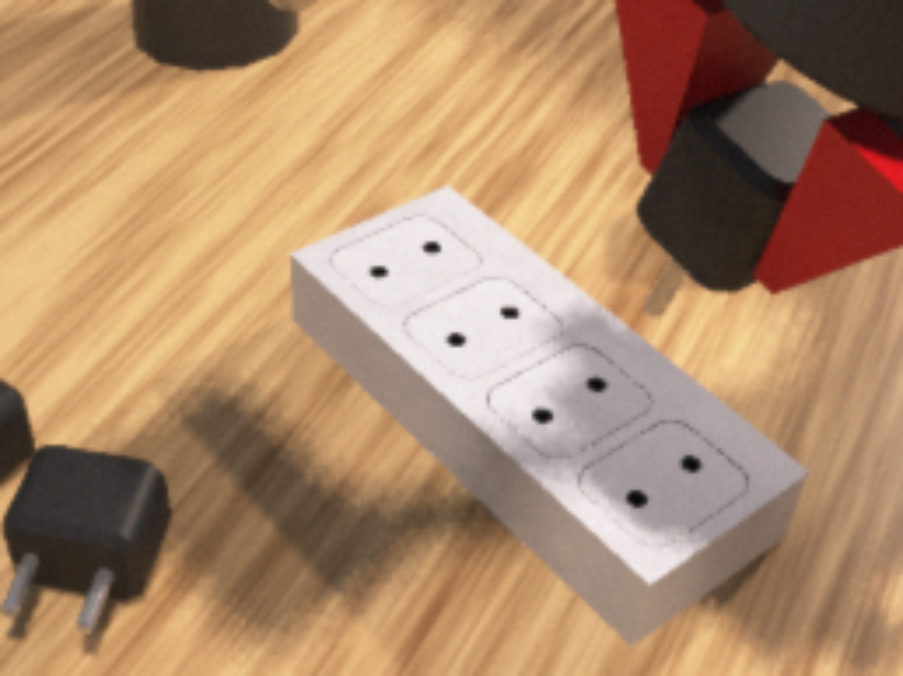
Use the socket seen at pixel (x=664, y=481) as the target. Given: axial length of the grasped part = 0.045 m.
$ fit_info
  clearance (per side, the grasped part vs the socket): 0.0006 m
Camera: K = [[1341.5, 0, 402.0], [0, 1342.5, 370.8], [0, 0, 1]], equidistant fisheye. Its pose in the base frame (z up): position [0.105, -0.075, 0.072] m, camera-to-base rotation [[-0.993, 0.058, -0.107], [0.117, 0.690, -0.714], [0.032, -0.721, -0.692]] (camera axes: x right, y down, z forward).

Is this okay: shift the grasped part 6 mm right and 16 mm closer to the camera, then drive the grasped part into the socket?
Not yet. That move goes the wrong way. Swing the grasped part's back end 16° left, pivoting on its leading end. Roll it 3° clockwise, as seen from its back end. Move the grasped part 6 mm right and 16 mm farther from the camera. Then guide it straight in.
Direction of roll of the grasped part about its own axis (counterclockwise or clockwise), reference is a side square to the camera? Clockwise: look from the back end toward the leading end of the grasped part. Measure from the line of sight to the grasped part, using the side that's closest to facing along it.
Clockwise
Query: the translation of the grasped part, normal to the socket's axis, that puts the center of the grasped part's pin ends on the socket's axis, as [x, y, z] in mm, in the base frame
[-12.0, -12.2, 0.0]
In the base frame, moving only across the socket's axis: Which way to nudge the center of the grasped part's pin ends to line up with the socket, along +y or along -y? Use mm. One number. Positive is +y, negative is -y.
-12
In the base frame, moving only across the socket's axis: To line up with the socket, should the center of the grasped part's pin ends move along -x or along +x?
-x
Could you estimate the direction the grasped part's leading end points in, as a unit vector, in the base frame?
[0.25, -0.12, -0.96]
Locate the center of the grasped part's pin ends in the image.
[681, 296]
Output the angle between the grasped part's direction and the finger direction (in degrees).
0°
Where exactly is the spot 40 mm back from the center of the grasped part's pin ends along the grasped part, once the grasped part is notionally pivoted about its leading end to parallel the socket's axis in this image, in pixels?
[717, 128]
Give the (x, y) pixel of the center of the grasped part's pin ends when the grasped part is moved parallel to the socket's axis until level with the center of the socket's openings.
[628, 523]
